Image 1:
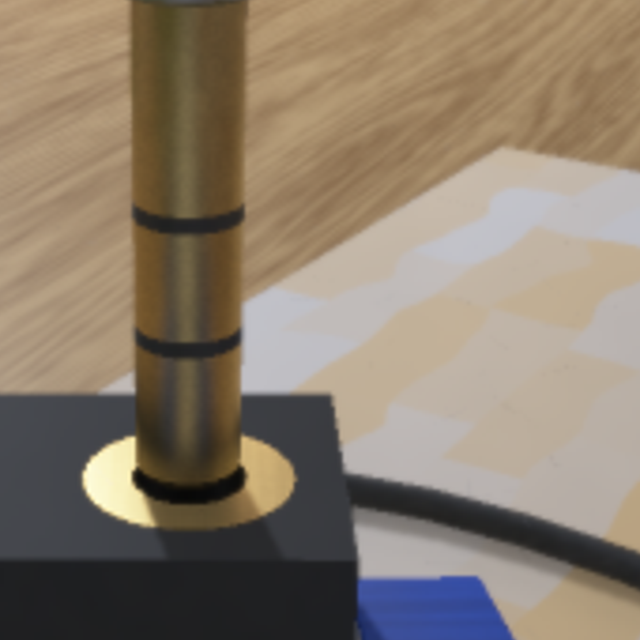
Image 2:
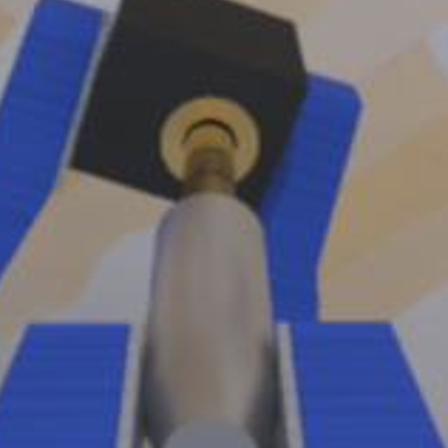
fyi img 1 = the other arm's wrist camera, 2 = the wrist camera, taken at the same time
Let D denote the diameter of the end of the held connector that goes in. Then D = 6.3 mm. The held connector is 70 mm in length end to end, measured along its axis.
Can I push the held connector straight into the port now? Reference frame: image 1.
Yes. It's lined up and straight, so push it straight in.
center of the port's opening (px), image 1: (189, 477)
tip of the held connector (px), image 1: (187, 472)
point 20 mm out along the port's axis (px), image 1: (189, 162)
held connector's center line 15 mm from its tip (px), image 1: (188, 240)
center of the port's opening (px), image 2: (209, 143)
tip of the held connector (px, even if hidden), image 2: (209, 145)
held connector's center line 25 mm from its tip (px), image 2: (209, 224)
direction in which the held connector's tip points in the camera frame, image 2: [-0.02, -0.35, 0.94]
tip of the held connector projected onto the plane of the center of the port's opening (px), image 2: (209, 144)
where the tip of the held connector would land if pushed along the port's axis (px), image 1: (187, 478)

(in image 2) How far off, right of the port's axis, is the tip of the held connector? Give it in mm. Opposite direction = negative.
-0.1

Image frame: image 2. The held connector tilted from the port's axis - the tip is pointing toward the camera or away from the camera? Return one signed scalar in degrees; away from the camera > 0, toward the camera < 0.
0
